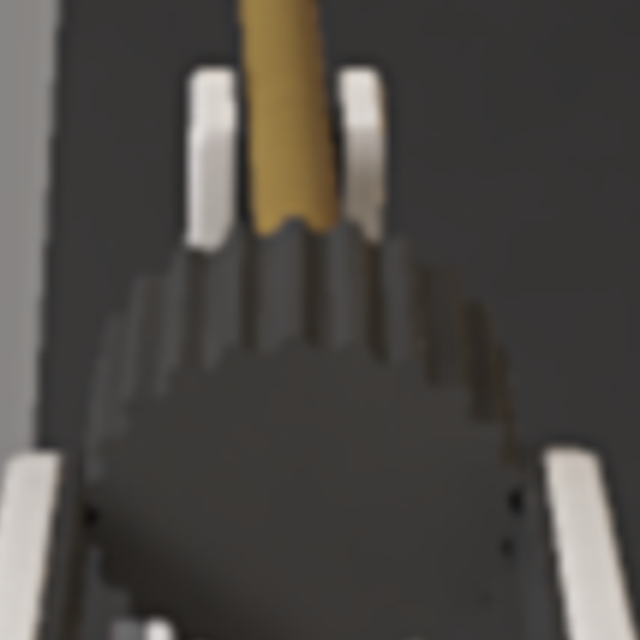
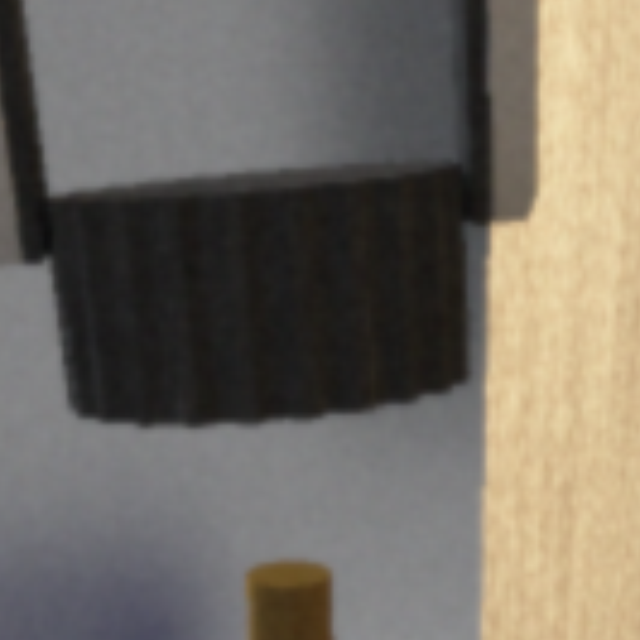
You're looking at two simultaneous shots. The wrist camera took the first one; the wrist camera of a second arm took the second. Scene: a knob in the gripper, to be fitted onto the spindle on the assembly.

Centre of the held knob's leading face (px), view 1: [302, 393]
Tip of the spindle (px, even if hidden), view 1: [305, 308]
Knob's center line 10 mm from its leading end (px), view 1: [302, 470]
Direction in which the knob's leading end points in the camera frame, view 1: [-0.01, -0.66, 0.75]
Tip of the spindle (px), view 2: [288, 573]
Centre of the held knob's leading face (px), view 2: [269, 389]
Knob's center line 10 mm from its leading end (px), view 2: [259, 261]
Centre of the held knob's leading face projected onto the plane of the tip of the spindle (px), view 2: [276, 565]
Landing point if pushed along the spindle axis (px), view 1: [293, 283]
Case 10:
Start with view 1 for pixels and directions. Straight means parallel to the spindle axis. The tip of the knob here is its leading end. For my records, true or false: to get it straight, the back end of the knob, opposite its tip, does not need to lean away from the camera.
False
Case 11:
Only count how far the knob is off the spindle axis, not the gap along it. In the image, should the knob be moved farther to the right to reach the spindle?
Yes
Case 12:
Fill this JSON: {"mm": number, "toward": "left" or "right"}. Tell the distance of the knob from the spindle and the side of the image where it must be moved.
{"mm": 0.8, "toward": "right"}
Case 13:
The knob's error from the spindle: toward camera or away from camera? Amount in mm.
Toward camera, 2.7 mm.
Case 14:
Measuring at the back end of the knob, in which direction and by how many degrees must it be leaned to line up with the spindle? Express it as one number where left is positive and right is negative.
-2.6°
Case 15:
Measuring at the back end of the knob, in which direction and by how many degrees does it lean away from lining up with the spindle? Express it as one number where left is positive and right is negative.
+2.6°
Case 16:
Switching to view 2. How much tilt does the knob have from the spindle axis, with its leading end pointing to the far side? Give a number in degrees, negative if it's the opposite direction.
-2.9
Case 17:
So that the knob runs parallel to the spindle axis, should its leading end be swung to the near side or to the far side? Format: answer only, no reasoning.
Far side
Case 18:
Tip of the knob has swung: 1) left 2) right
2
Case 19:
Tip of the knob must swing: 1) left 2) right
1
